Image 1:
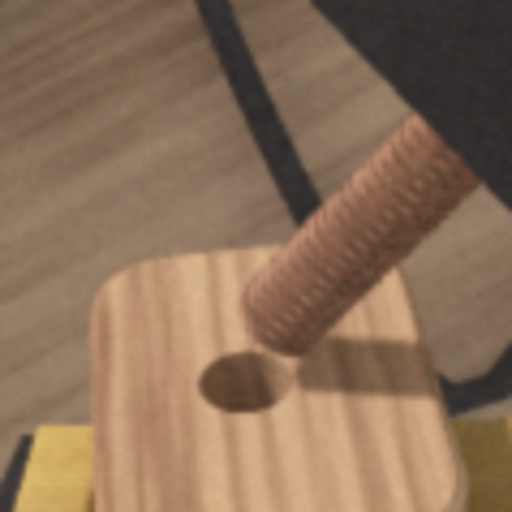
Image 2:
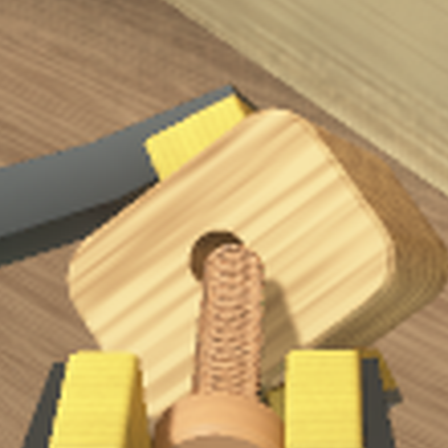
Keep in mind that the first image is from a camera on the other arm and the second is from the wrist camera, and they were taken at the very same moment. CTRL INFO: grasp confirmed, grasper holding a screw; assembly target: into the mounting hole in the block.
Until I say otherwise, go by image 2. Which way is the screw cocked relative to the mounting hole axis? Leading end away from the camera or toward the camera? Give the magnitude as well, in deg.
15 deg away

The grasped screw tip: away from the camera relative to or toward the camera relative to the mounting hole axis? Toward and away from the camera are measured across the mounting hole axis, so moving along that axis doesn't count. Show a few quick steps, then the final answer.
Image 2: leading end at (234, 268), mounting hole at (218, 260)
Image 1: leading end at (273, 322), mounting hole at (245, 381)
Let g be the gap along the axis, d the offset away from image 2's camera, and s the offset downward in image 2
s ≈ 1.0 mm
In image 2 it looks -2.1 mm out along the axis: 0.28 g + 0.96 d - 0.01 s = -2.1
In image 1 it looks 4.9 mm out along the axis: 0.75 g - 0.52 d - 0.4 s = 4.9
Solving: g = 4.6 mm, d = -3.5 mm
Answer: Toward

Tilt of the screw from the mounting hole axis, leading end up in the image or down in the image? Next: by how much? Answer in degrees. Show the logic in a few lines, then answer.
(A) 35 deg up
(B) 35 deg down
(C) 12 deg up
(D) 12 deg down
Leading end at (234, 268)
30 mm back along its center line: (222, 425)
If it were straight, that would be at (158, 265)
The difference has a component of 158.6 px down in the image
At about 9.14 px/mm, that's 158.6 / 9.14 = 17.4 mm
Its rear end leans asin(17.4 / 30) = 35° that way, so its leading end points up in the image
Answer: A
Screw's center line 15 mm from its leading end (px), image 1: (376, 218)
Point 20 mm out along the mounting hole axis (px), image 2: (170, 257)
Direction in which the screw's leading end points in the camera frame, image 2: [0.01, -0.49, 0.87]
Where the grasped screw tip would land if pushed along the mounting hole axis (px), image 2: (244, 269)
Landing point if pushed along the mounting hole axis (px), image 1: (276, 362)

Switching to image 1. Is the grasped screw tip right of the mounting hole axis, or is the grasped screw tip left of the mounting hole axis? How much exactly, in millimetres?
2.9 mm right

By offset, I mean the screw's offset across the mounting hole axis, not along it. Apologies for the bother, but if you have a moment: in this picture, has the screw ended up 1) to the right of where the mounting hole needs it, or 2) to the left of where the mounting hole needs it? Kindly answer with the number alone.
1
